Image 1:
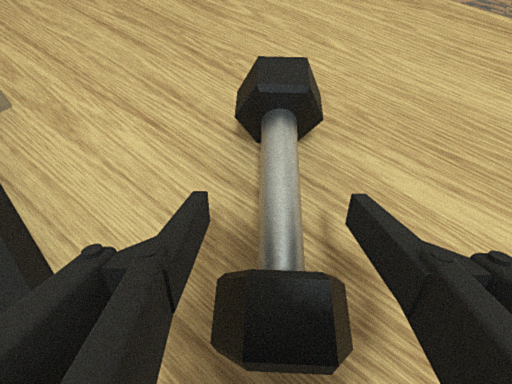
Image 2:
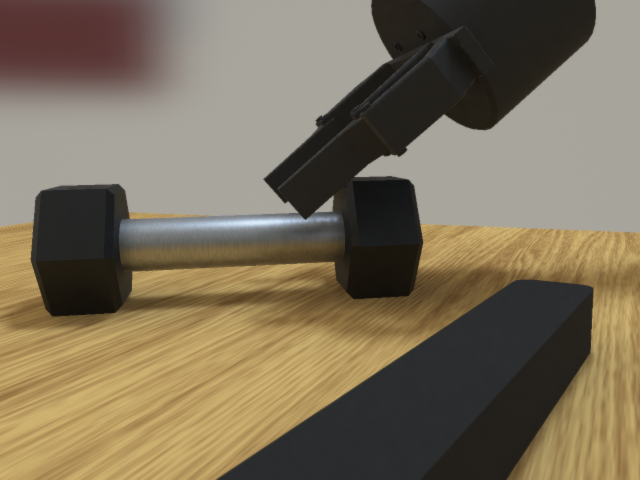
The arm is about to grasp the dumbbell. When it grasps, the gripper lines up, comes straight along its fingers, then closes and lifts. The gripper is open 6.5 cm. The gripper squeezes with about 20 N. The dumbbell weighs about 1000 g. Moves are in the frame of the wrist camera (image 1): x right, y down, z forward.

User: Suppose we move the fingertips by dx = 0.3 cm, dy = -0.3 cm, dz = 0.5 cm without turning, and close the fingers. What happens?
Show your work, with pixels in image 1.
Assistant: Open fingertips: [216, 200] and [349, 202]
Their height above the table: 4.4 cm
Way in: clear.
The fingers overlap it by 0.2 cm from their tips.
They meet a corner or a slope.
That's too steep for friction to hold.
Answer: It slips out as the fingers close.

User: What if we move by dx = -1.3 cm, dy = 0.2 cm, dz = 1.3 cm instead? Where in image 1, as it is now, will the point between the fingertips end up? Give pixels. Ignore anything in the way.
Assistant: [251, 211]
